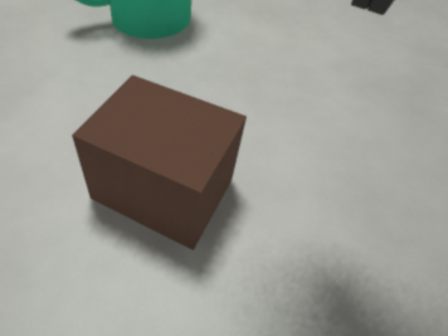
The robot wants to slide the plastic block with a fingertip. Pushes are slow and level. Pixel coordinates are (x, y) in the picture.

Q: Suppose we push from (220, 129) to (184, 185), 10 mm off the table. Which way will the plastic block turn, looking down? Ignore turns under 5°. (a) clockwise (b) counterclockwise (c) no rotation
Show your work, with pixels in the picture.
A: In the picture, it goes mostly down.
The center of mass is at (162, 160). Projected to the push's height, it's at (162, 178).
The push's line passes right of the center of mass.
Pushing down, right of the center of mass, turns it clockwise.
Answer: a
